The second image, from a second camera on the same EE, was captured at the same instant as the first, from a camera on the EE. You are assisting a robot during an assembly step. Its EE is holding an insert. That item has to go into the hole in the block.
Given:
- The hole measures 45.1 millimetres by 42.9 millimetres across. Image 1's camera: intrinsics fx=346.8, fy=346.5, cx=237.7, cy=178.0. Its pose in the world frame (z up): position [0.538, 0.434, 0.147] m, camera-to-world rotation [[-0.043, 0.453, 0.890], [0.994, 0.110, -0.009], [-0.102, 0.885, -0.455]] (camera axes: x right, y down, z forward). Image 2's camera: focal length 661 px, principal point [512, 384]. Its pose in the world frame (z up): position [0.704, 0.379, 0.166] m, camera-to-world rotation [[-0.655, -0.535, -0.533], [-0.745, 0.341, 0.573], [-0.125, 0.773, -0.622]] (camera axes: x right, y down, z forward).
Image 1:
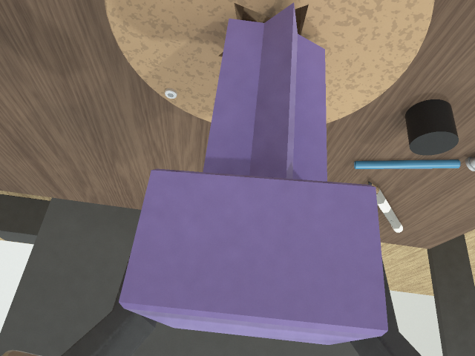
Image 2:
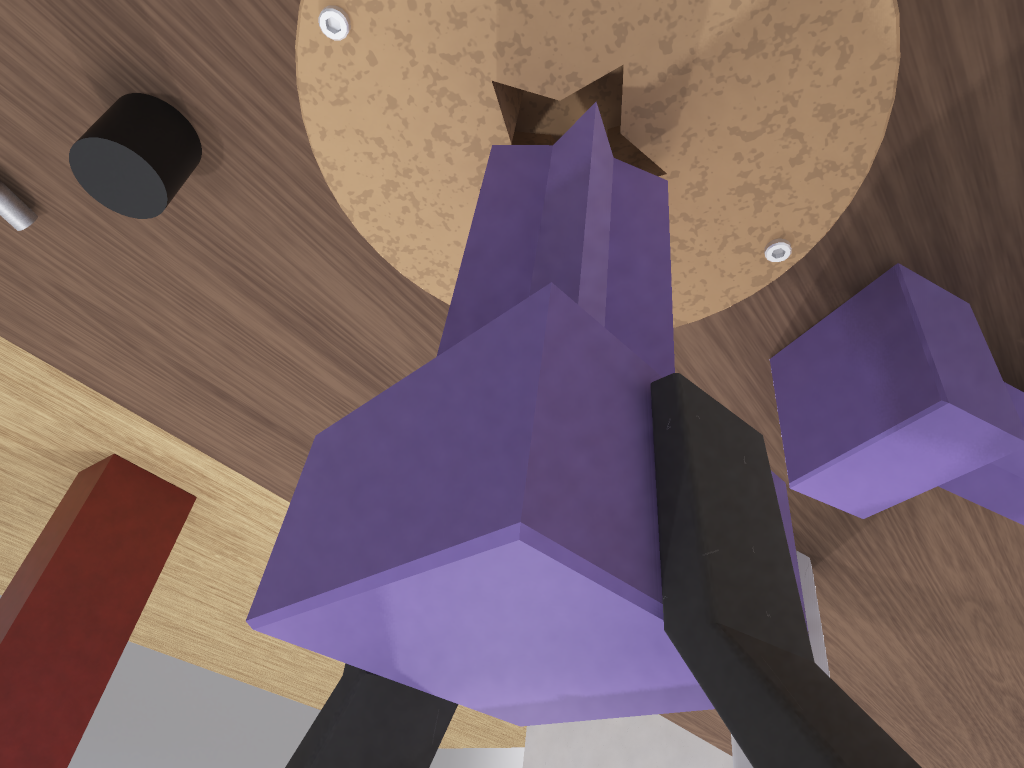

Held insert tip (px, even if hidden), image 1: [272, 44]
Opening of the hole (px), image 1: [269, 44]
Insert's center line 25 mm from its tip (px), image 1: [268, 92]
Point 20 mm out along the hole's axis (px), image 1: [266, 80]
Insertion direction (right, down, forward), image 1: [0.10, -0.88, 0.45]
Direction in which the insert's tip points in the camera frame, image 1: [0.10, -0.88, 0.45]
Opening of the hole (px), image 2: [567, 154]
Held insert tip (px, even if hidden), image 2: [574, 184]
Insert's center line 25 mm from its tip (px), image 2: [566, 254]
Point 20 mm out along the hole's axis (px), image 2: [560, 207]
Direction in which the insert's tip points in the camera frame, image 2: [0.13, -0.77, 0.62]
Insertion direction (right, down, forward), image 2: [0.13, -0.77, 0.62]
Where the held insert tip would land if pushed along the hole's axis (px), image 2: [575, 171]
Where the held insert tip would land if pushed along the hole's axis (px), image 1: [273, 35]
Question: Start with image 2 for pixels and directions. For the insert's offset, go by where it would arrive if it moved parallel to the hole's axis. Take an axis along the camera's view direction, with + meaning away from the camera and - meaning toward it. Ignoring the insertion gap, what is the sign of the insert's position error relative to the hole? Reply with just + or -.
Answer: +
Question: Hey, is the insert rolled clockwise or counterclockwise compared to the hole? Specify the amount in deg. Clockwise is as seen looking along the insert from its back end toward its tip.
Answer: 17° counterclockwise
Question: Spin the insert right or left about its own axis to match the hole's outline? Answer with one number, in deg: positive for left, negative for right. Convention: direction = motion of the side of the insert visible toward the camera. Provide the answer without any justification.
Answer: -17
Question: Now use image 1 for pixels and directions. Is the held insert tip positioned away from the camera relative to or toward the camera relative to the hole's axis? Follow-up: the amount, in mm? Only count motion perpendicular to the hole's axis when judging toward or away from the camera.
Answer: 5 mm toward
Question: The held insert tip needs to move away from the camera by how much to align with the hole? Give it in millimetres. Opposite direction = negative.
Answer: +5
